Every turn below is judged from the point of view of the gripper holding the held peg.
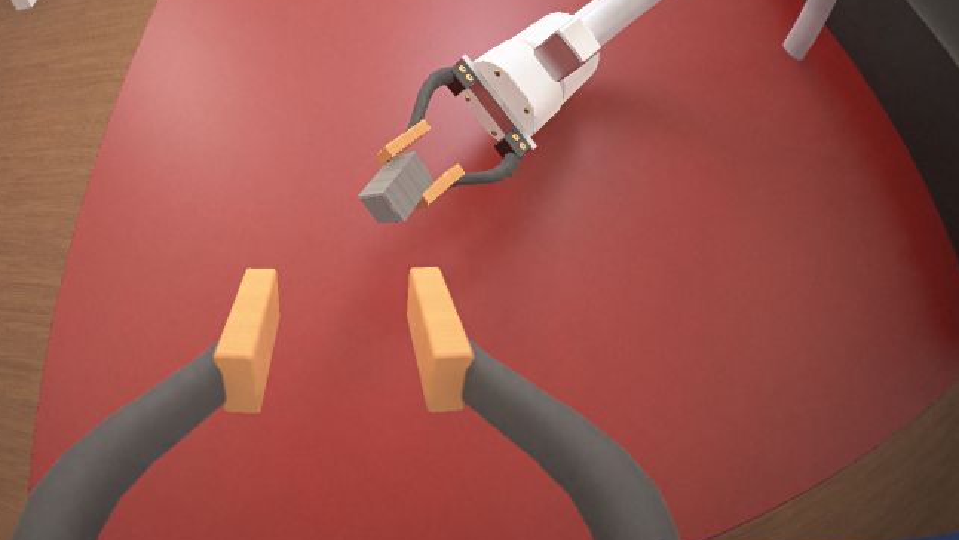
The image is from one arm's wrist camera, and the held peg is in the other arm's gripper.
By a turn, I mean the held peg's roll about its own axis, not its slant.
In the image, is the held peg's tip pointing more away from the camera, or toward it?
toward

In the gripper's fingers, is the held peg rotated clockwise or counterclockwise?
counterclockwise

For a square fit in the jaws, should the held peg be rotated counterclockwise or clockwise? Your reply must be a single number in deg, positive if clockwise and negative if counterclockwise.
19
